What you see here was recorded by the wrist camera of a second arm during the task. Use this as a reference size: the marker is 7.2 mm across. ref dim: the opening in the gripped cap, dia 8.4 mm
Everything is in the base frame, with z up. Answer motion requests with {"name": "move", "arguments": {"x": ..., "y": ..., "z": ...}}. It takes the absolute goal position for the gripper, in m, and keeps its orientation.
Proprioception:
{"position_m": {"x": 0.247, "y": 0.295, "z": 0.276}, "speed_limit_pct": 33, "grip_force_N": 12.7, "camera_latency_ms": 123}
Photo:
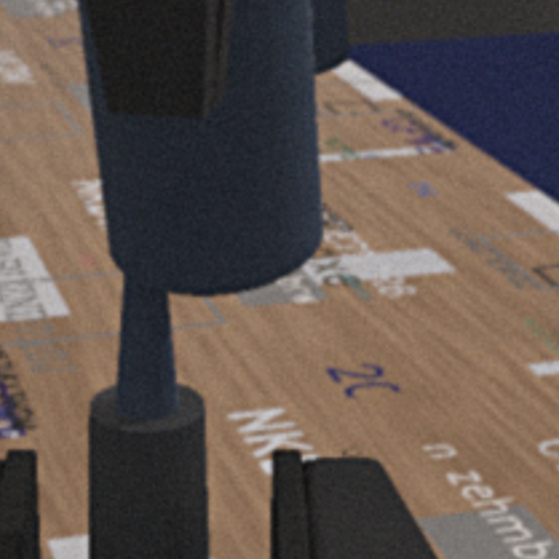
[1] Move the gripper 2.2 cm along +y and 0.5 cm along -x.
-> {"name": "move", "arguments": {"x": 0.242, "y": 0.317, "z": 0.276}}
